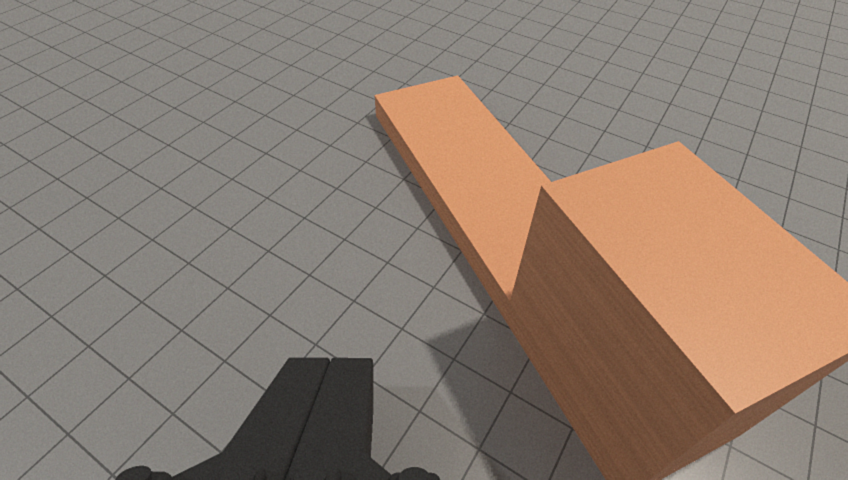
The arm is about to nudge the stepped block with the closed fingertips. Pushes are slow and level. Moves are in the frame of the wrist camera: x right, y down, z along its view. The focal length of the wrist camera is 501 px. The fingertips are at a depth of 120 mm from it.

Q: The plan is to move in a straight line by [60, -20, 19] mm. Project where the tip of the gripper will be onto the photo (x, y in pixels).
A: [560, 291]

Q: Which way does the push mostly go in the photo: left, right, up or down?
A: right

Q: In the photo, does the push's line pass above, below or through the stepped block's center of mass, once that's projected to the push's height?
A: Through it

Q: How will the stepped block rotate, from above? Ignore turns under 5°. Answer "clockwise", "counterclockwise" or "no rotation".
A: no rotation

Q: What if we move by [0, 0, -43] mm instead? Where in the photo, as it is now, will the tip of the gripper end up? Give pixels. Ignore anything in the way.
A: [278, 466]
